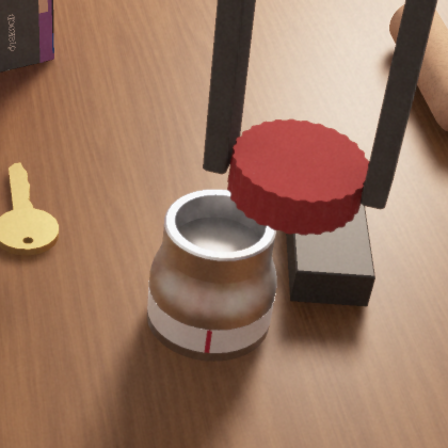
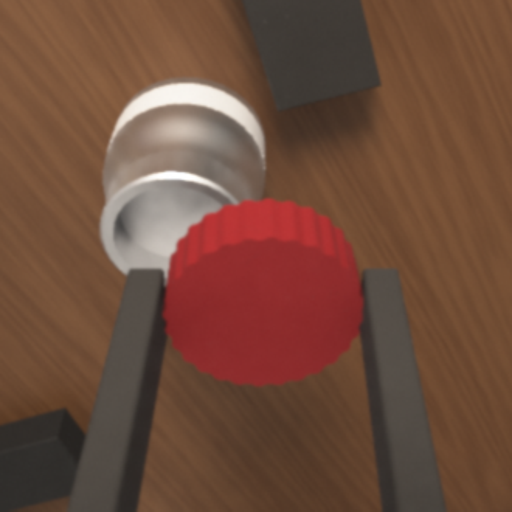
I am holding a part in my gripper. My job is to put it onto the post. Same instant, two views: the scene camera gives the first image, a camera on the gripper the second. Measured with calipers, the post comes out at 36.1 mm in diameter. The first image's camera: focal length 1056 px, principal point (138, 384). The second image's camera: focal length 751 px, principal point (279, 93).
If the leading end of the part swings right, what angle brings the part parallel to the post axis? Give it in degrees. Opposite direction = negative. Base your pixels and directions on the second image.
2
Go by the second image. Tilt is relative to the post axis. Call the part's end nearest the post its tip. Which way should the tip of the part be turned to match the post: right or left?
Right
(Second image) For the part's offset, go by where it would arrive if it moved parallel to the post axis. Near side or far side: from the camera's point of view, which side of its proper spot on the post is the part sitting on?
Near side
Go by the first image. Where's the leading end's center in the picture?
(293, 191)
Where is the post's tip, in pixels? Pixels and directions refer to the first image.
(220, 222)
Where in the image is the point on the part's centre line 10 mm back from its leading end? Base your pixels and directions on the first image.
(299, 165)
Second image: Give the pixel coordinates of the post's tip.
(175, 237)
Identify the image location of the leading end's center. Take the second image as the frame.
(262, 274)
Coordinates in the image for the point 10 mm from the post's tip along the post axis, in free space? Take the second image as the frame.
(170, 265)
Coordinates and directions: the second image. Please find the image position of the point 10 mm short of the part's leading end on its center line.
(264, 308)
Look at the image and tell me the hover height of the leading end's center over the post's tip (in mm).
16 mm
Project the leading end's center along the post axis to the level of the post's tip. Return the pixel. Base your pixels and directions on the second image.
(262, 227)
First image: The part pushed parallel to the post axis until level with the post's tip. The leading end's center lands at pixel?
(285, 233)
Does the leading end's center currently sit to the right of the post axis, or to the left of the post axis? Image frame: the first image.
right
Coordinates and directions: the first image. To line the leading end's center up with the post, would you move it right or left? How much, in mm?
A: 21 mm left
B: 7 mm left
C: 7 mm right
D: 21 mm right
A
